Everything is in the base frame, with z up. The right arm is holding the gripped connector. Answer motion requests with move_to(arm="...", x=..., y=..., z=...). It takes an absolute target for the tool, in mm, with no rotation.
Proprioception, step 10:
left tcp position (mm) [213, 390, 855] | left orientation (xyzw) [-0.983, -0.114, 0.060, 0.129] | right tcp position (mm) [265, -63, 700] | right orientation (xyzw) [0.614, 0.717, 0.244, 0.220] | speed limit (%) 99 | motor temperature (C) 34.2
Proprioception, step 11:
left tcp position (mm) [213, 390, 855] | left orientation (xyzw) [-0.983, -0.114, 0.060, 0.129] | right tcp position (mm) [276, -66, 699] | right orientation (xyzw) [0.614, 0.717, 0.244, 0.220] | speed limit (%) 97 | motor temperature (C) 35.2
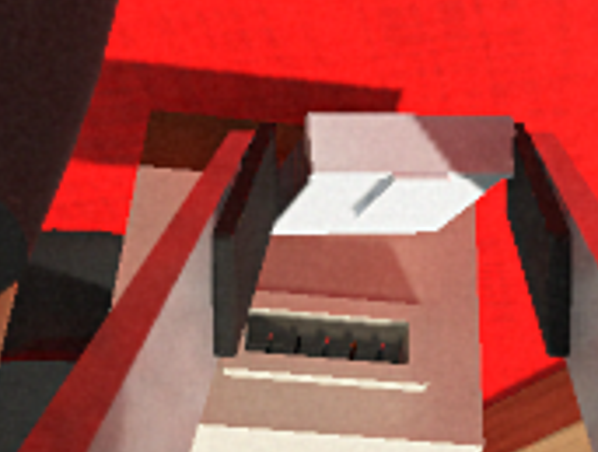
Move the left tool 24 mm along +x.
move_to(arm="left", x=237, y=390, z=855)
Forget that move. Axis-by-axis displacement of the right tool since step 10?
[11, -3, -1]
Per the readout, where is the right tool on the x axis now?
276
